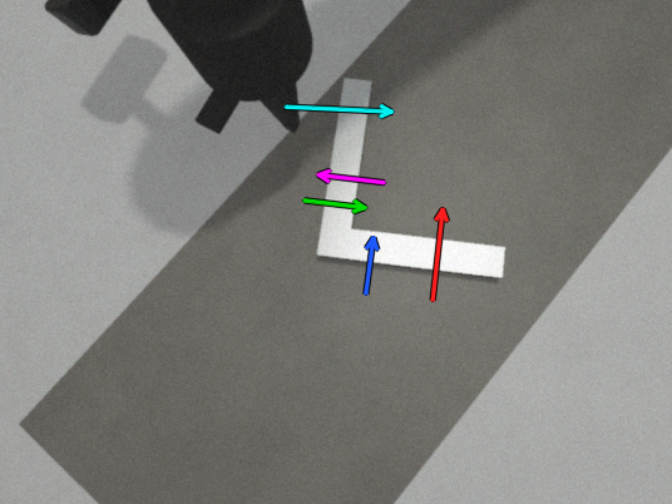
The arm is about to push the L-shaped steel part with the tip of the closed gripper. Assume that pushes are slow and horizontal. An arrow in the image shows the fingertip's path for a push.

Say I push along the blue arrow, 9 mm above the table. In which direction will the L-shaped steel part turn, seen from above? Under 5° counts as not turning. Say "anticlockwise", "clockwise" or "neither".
neither

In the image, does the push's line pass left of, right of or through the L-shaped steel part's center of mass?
Through it

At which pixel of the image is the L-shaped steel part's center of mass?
(381, 206)

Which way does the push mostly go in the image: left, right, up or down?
up
